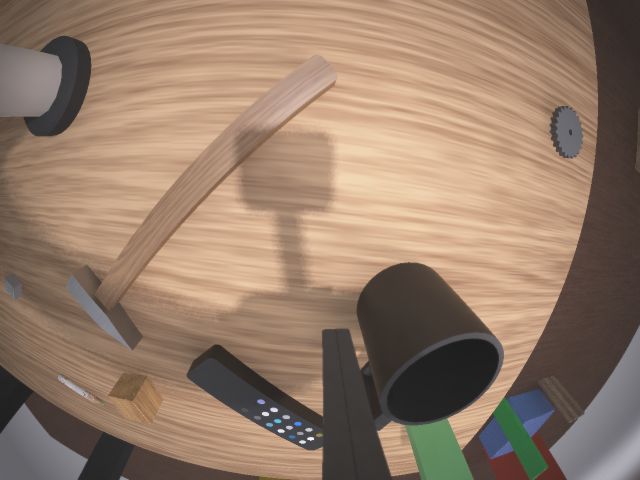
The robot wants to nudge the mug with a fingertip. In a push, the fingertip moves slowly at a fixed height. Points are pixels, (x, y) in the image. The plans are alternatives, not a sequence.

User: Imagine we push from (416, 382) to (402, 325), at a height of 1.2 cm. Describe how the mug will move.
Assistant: It slides along with almost no turn.

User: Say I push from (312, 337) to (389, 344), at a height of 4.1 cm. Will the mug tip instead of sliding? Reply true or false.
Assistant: false

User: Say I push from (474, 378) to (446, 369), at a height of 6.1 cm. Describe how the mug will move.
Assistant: It slides along with almost no turn.

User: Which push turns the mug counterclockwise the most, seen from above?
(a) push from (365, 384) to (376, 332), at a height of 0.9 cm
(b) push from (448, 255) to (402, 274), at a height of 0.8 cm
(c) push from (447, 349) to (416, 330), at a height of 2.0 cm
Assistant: (b)

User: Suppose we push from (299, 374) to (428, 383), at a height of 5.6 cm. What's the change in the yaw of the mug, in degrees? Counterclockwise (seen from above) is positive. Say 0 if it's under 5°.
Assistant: 33

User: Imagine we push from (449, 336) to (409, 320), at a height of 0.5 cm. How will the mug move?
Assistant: It slides along with almost no turn.
